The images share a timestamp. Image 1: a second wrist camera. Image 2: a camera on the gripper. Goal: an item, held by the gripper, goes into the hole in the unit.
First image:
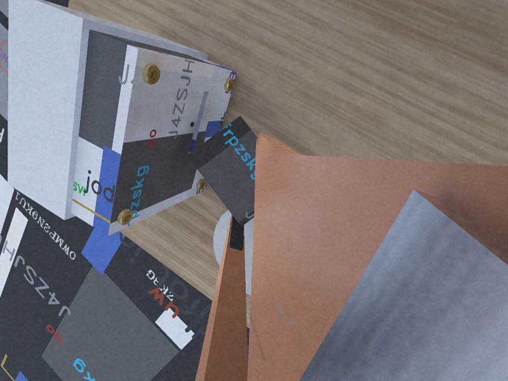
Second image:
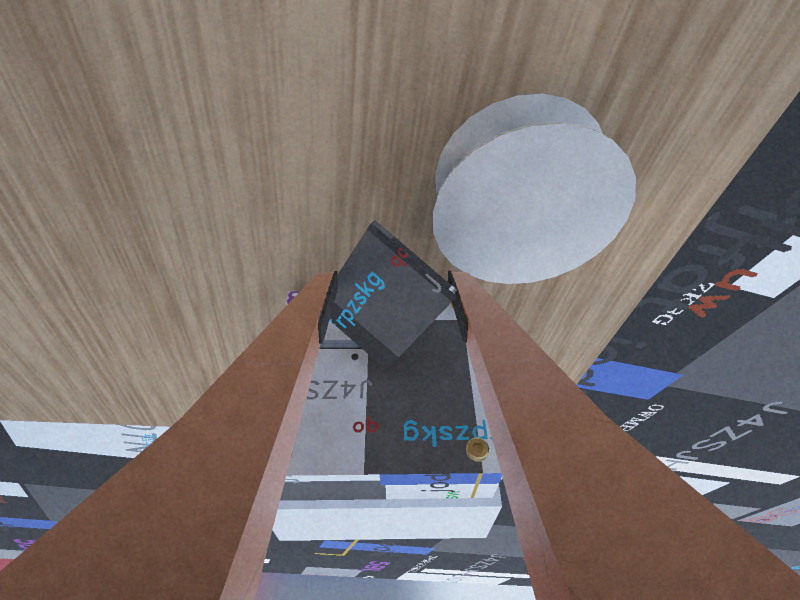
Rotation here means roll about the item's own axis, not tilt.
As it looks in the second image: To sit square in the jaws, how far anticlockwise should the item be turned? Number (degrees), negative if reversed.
31

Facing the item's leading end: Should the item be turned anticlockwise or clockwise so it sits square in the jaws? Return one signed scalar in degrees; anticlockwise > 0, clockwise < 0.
-31
